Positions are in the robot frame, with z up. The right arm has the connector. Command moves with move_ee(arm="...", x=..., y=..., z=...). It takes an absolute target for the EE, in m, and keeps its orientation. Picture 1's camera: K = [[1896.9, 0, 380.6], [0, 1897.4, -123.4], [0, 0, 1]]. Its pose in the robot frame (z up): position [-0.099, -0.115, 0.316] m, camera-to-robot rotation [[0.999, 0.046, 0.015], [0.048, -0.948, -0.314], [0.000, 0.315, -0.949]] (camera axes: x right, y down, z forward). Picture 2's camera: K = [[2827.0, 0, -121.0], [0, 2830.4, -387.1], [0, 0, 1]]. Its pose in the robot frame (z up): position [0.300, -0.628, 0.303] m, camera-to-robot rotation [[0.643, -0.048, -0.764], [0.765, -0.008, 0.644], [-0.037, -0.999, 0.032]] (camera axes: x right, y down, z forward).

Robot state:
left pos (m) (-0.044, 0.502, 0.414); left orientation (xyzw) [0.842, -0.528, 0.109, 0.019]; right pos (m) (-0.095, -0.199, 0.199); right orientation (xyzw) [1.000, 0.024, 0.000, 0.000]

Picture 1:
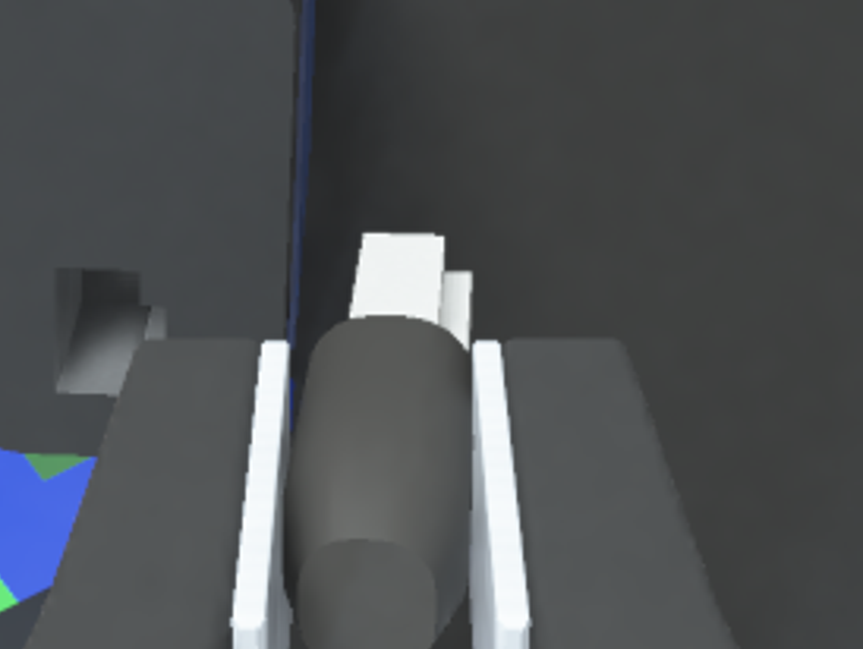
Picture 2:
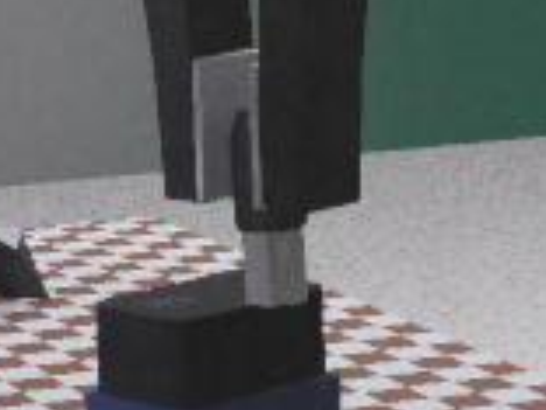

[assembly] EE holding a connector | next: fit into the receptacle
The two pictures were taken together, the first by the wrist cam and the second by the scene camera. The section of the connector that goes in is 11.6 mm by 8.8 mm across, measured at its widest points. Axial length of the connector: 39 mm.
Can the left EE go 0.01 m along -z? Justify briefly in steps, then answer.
Now at (-0.044, 0.502, 0.414)
Move by (0.000, 0.000, -0.010)
x: -0.044 + 0.000 = -0.044
y: 0.502 + 0.000 = 0.502
z: 0.414 - 0.010 = 0.404
So: move_ee(arm="left", x=-0.044, y=0.502, z=0.404)

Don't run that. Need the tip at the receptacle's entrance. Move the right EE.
move_ee(arm="right", x=-0.121, y=-0.205, z=0.197)
